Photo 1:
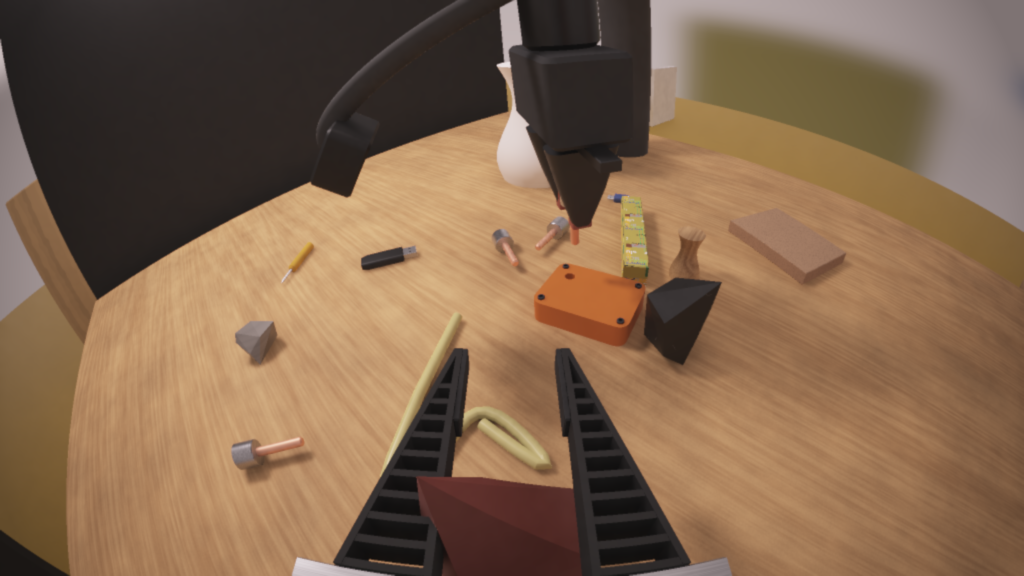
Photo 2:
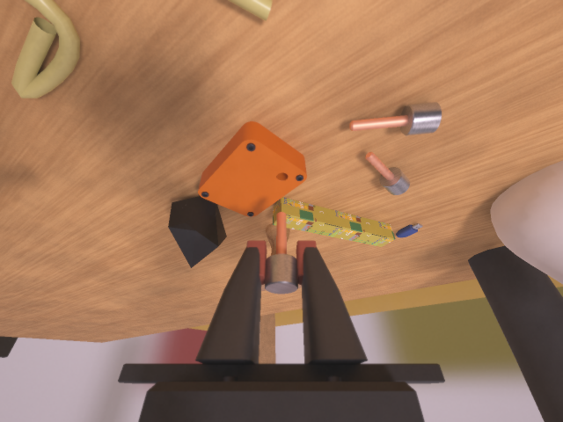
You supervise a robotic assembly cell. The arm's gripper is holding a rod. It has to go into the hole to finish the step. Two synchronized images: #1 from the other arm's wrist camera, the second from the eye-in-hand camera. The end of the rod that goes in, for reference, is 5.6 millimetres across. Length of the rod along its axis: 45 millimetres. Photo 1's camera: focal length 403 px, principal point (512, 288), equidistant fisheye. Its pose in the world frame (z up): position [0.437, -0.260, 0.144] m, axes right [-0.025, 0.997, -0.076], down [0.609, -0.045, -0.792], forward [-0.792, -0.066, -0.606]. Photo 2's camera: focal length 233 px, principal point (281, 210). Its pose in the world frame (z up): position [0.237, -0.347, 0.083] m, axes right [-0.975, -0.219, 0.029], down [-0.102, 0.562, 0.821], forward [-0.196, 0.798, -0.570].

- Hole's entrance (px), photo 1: (570, 276)
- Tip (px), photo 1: (575, 243)
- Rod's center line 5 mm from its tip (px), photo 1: (574, 237)
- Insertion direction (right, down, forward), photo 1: [0.08, 0.79, 0.61]
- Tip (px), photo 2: (281, 213)
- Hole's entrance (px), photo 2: (282, 177)
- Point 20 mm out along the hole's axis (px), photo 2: (283, 201)
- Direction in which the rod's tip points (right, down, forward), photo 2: [0.00, -0.79, 0.61]
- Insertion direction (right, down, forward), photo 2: [-0.03, -0.82, 0.57]
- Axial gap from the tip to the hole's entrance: 0.0268 m
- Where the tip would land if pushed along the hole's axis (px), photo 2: (280, 180)
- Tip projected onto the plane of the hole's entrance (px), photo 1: (574, 276)
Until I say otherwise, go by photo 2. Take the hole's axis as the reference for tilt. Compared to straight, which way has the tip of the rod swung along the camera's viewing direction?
Away from the camera
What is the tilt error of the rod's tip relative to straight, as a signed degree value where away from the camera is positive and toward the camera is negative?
+3.1°
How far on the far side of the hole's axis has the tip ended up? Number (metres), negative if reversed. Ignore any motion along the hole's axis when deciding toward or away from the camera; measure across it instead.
0.0029
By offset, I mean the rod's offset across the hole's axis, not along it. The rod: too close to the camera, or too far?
Too far
